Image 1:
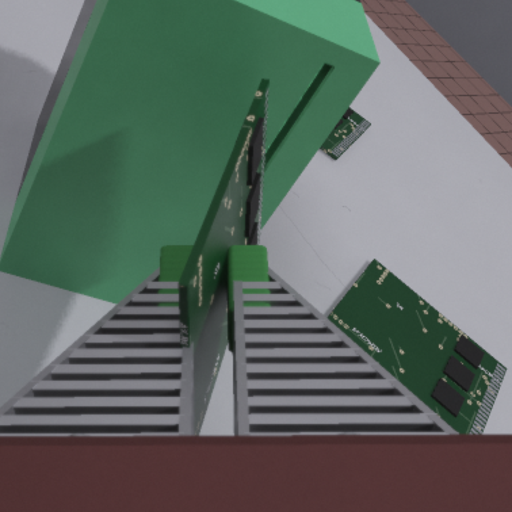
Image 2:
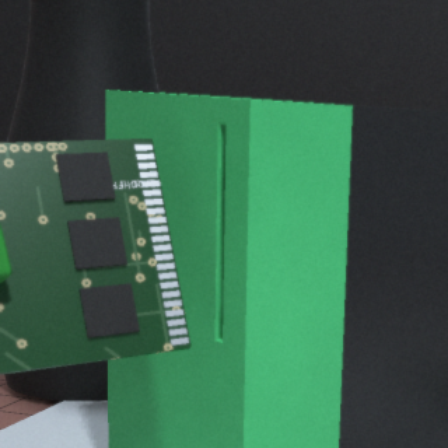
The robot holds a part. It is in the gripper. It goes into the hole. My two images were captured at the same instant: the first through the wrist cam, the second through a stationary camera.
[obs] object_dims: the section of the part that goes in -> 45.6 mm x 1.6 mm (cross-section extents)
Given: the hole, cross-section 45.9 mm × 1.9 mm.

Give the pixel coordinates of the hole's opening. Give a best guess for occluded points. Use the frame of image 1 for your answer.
(278, 141)
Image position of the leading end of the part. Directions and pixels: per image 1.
(261, 165)
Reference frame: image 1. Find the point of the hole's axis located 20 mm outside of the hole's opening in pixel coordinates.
(285, 198)
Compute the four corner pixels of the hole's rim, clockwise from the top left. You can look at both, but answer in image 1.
(324, 64), (332, 68), (239, 206), (232, 204)
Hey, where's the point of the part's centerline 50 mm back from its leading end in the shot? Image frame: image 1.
(203, 329)
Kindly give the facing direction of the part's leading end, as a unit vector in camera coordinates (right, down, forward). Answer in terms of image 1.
[0.24, -0.61, 0.75]
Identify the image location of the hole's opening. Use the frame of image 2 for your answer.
(220, 234)
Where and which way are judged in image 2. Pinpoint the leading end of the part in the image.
(171, 242)
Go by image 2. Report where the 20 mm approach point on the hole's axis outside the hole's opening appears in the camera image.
(134, 238)
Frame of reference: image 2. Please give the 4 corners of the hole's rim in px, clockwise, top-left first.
(219, 125), (224, 125), (221, 340), (216, 338)
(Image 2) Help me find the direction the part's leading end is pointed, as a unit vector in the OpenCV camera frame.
[0.85, -0.12, 0.51]
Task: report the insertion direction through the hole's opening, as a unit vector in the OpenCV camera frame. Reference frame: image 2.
[0.69, -0.11, 0.72]
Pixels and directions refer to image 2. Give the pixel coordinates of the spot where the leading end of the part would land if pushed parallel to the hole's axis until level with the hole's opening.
(208, 240)
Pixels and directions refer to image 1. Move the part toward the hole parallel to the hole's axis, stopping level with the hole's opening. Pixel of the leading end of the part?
(258, 140)
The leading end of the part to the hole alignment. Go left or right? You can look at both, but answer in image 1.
right
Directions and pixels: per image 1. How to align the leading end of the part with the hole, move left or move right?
right
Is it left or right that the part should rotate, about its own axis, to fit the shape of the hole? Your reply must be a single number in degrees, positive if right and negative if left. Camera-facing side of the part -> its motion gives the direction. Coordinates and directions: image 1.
25
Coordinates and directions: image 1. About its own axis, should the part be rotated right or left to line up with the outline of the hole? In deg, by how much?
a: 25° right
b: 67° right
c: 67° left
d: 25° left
a
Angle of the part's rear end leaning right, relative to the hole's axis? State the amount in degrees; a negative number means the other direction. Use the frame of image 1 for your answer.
-15
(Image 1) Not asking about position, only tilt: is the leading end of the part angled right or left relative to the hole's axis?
right
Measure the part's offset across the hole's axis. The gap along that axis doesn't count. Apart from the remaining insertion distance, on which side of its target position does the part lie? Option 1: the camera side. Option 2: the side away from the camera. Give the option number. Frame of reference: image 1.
1
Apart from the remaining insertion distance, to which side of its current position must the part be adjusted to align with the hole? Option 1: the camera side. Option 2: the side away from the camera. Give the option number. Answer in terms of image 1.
2
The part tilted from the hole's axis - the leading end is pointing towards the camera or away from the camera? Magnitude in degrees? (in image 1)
away, 5°
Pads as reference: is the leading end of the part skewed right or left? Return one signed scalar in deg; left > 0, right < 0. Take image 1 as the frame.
-15
